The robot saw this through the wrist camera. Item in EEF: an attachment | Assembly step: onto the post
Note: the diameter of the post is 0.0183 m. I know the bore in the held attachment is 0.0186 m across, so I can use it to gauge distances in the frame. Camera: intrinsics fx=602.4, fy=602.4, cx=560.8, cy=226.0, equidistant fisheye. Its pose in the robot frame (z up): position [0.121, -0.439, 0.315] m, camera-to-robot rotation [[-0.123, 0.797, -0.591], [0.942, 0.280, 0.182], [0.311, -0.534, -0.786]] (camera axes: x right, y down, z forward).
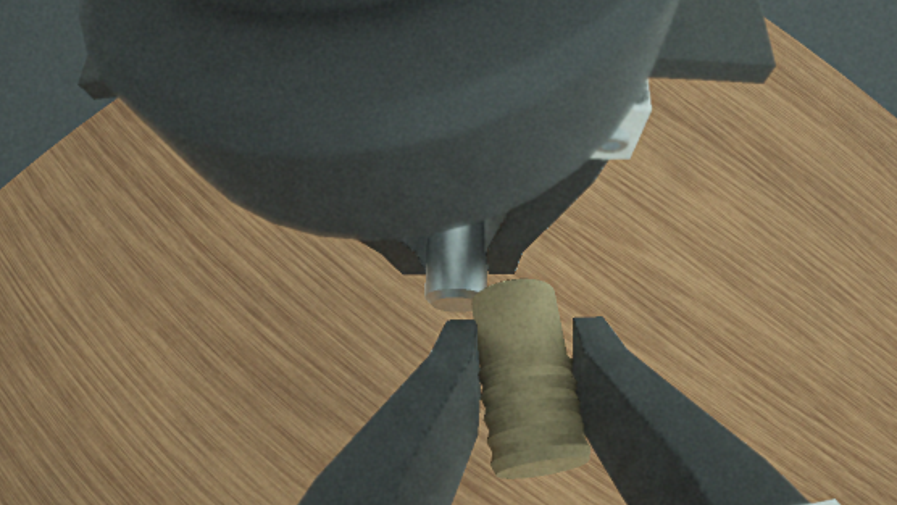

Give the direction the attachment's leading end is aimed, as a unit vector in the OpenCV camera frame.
[-0.18, -0.83, 0.52]
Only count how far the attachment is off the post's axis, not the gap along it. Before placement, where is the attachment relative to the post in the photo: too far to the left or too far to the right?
It's too far to the right.
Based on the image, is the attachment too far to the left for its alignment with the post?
No
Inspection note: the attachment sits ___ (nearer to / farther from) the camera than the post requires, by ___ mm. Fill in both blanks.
Nearer to, 13 mm
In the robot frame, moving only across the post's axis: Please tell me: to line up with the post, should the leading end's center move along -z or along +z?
-z
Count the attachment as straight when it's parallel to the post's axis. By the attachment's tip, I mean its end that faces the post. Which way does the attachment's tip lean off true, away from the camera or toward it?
Away
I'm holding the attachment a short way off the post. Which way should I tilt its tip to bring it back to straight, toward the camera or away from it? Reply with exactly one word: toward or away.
toward
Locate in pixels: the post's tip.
(456, 305)
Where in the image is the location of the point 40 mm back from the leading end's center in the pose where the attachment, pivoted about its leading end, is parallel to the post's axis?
(517, 447)
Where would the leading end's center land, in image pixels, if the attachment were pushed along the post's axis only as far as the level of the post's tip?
(512, 290)
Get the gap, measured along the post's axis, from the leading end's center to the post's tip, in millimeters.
2 mm
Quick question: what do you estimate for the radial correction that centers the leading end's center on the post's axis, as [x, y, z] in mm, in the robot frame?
[0.6, -13.1, -16.1]
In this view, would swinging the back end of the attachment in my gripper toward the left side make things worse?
No
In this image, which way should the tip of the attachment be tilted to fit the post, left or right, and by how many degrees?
Right, 7.0 degrees
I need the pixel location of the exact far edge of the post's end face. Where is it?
(457, 312)
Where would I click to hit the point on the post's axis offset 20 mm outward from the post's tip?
(455, 372)
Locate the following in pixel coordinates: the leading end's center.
(513, 298)
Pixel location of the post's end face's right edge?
(480, 305)
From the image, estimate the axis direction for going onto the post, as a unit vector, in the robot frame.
[-0.96, -0.22, 0.14]
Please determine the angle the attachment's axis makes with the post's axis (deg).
10.8°
